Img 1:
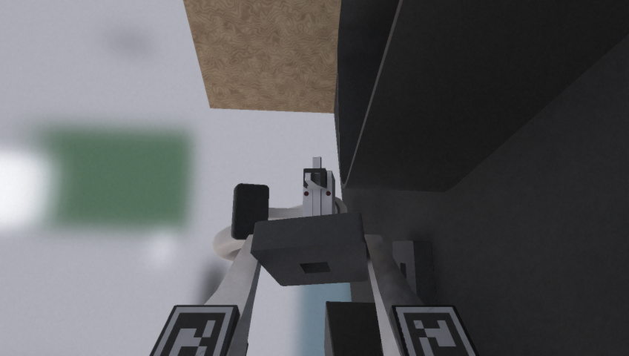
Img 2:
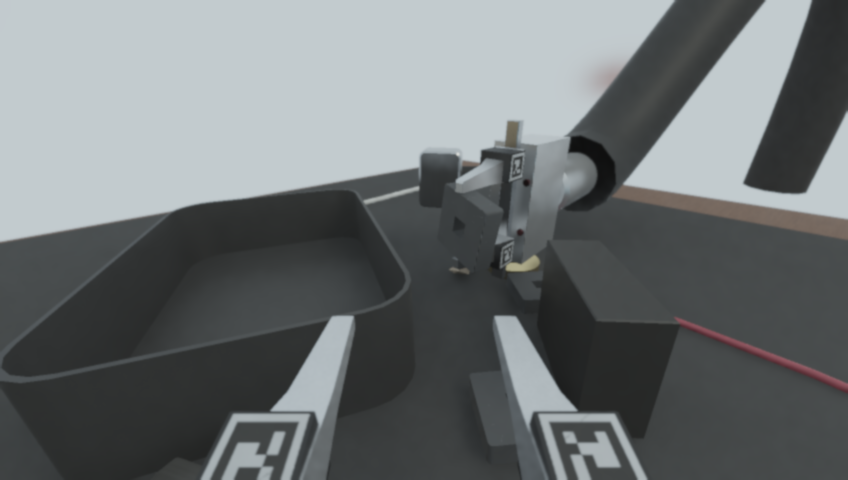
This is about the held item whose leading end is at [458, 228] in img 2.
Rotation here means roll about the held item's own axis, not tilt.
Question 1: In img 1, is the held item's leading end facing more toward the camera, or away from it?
Away

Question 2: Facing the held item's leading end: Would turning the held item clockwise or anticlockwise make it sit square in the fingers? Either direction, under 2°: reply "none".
Anticlockwise
